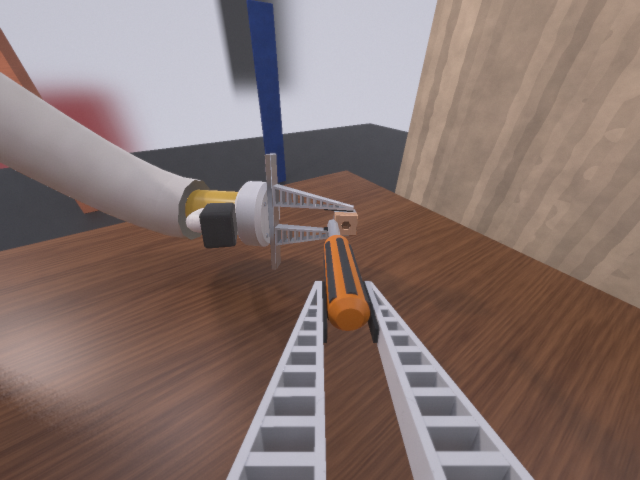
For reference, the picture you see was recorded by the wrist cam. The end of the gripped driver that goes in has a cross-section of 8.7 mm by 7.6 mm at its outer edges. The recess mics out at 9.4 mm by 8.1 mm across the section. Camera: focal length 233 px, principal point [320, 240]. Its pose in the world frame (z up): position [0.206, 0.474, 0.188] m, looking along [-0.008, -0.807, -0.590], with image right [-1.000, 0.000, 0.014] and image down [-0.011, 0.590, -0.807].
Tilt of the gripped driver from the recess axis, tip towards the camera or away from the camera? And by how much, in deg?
away, 0.5 deg
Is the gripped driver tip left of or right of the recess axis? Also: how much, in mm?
left, 12 mm
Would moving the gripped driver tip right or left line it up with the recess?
right
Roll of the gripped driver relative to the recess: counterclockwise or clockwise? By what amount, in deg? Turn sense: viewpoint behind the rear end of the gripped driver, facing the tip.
Can't tell exactly from this view: somewhere between 7.0 deg counterclockwise and 36.0 deg counterclockwise. I'd look again from closer, or from another side.
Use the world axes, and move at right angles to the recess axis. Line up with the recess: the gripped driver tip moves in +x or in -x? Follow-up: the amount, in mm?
-x, 16 mm
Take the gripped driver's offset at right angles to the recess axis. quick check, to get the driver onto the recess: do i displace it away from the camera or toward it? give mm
away from the camera, 17 mm
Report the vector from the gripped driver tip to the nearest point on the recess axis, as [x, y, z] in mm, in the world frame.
[-15.9, 3.0, -12.8]
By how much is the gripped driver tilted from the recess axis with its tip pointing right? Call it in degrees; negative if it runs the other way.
-0.4
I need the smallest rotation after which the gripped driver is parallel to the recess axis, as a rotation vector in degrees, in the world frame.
[-1, 0, 0]
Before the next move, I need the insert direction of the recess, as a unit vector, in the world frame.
[0.00, -0.97, -0.23]
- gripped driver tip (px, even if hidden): [332, 223]
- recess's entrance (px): [346, 225]
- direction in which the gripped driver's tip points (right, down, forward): [-0.01, -0.38, 0.93]
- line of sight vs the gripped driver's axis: 18.6 deg
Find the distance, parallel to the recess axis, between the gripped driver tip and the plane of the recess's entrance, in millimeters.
Can't tell exactly at this size: probably 24 to 49 mm. A closer look would settle it.
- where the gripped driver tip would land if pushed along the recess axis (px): [330, 212]
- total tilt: 0.6 deg
